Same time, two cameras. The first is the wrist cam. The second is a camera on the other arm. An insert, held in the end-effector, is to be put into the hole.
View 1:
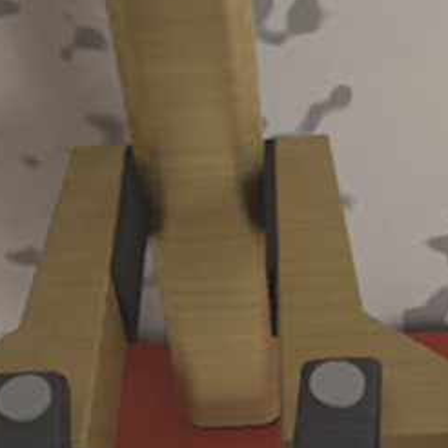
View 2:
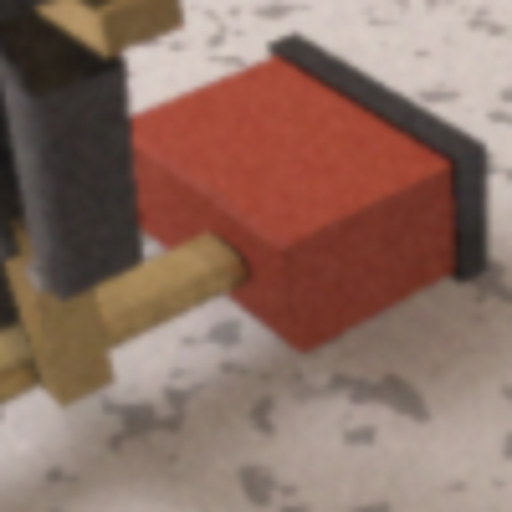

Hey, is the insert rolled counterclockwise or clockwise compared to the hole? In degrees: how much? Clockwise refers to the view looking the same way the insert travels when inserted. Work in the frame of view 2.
counterclockwise, 1 degree
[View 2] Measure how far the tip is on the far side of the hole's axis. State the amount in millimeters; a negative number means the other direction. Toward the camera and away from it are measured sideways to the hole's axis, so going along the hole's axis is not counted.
-0.5
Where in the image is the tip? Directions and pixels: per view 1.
(232, 403)
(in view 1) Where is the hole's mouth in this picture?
(234, 406)
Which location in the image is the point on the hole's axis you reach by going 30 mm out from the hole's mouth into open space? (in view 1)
(213, 252)
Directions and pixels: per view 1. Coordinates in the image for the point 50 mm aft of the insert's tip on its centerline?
(193, 111)
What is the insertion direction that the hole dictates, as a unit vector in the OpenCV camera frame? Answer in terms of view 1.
[0.05, 0.72, 0.69]
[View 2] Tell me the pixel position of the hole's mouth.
(232, 259)
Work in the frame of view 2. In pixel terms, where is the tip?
(224, 259)
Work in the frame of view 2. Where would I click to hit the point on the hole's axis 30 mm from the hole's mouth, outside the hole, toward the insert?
(96, 325)
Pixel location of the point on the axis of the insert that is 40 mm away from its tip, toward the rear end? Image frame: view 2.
(38, 350)
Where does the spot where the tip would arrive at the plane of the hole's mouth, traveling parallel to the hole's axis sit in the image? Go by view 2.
(231, 255)
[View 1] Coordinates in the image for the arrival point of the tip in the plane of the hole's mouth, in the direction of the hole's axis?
(233, 410)
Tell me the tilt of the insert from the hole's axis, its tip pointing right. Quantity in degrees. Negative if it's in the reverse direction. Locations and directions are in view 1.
0
